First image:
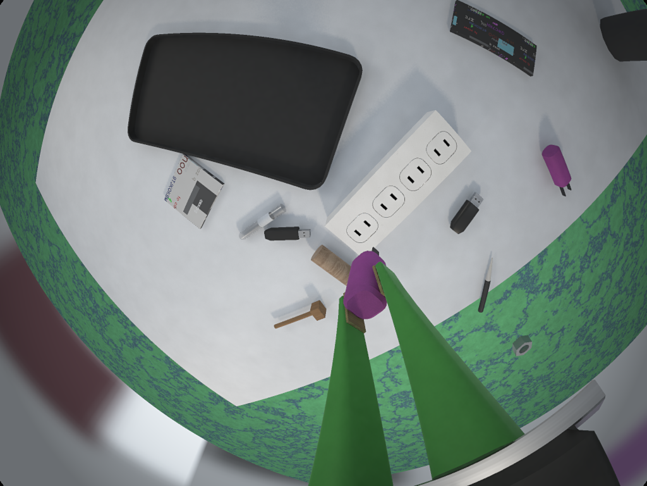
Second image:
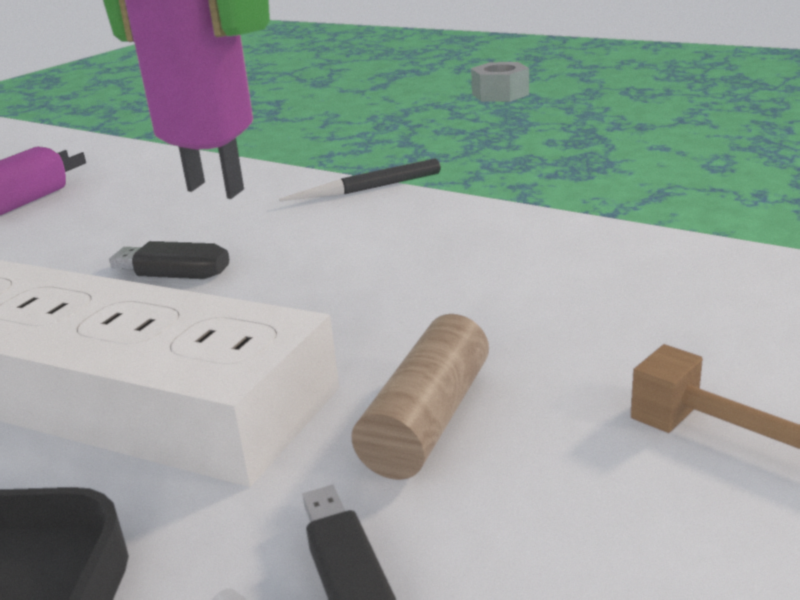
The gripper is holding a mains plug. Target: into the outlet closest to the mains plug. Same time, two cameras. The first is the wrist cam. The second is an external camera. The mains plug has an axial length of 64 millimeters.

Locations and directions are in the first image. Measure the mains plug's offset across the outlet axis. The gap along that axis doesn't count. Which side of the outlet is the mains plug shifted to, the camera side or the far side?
The far side, 6 mm.

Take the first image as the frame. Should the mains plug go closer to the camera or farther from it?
Closer

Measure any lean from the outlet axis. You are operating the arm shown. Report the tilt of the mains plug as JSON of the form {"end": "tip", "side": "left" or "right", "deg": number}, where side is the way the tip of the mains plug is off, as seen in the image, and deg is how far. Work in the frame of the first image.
{"end": "tip", "side": "right", "deg": 6}

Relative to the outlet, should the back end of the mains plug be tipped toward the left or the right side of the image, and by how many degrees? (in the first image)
Toward the right side, 6 degrees

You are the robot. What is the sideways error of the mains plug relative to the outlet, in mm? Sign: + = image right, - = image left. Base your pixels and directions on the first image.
+3 mm

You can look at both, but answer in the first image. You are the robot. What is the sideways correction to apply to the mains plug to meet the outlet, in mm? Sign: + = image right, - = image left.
-3 mm

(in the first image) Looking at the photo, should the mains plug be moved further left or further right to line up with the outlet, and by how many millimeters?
Further left, 3 mm
